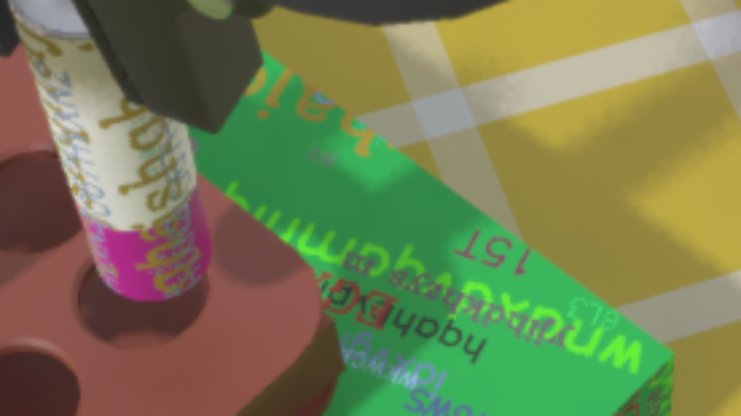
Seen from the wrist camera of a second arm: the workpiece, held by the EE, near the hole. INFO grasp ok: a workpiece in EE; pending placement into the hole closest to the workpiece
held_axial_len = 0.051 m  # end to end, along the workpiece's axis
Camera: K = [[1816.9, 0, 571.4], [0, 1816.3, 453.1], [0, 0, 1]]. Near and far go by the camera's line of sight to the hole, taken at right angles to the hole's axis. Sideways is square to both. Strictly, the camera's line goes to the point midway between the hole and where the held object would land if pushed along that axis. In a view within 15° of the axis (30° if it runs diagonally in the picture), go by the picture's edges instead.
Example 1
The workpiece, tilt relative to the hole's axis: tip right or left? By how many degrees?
Left, 3°

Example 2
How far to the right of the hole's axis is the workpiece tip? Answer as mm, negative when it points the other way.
3.0

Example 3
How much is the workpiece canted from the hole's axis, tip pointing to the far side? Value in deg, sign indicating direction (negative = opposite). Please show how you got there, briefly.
If it were straight, the workpiece would be seen about 37° from end-on
It's seen about 34° from end-on
Its top leans 37 - 34 = 3° to the near side, so its tip points to the far side
So: 3

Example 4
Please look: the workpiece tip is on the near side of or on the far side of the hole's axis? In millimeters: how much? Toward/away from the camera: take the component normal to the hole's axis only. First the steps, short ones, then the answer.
Tip at (154, 253), hole at (142, 289)
Gap along the axis ≈ 11.0 mm
Pushed straight in, it lands at (172, 302)
Its miss has a component of 22.6 px to the near side
Scale that way ≈ 6.34 px/mm
Offset = 22.6 / 6.34 = 3.6 mm
So: Near side, 3.6 mm
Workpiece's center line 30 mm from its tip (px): (113, 104)
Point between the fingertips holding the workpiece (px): (93, 45)
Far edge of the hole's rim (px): (123, 239)
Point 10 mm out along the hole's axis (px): (124, 244)
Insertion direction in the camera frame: [0.01, 0.48, 0.88]
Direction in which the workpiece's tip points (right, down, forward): [-0.06, 0.44, 0.90]
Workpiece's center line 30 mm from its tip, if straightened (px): (95, 96)
